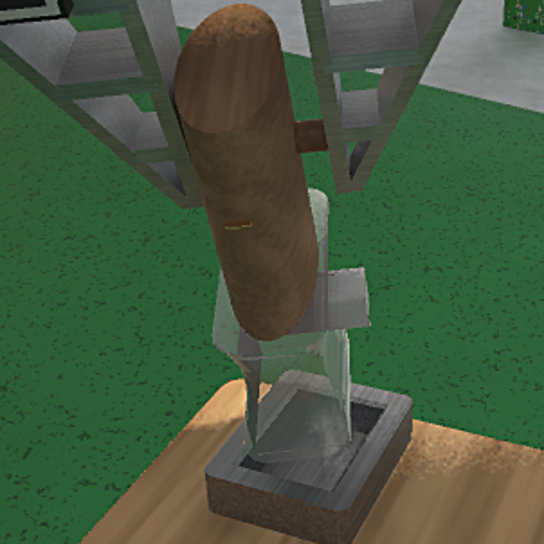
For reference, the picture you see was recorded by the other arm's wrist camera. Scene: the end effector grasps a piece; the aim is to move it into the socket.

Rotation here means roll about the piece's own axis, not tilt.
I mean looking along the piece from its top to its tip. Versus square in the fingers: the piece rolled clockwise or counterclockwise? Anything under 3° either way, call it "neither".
neither
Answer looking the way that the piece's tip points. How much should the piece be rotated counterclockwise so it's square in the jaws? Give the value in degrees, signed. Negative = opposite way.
0
